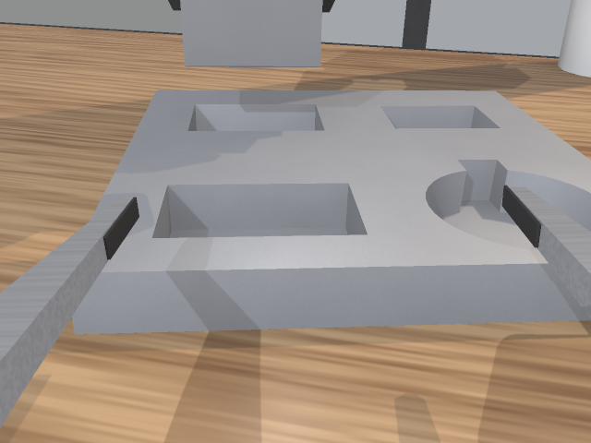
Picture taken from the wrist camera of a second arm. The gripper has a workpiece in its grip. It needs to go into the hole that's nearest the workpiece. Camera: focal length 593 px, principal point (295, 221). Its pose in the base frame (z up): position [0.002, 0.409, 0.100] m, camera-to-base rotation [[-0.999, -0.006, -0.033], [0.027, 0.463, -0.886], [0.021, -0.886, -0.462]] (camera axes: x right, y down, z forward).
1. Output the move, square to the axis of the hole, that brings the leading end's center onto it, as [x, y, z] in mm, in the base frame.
[-1.3, -0.1, 0.0]
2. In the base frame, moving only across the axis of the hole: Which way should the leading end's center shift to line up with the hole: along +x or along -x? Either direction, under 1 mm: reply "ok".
-x
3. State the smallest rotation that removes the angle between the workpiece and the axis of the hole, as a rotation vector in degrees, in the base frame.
[0, 0, 0]
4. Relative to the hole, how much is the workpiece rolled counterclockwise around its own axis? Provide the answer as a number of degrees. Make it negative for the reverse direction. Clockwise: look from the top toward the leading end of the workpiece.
0
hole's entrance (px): (256, 116)
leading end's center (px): (252, 57)
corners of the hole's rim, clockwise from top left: (195, 104), (315, 104), (324, 130), (187, 131)
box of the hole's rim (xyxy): [187, 104, 324, 131]
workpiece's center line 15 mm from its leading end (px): (252, 21)
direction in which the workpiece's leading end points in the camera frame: [-0.02, 0.89, 0.46]
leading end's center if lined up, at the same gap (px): (255, 57)
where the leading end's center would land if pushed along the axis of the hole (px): (253, 116)
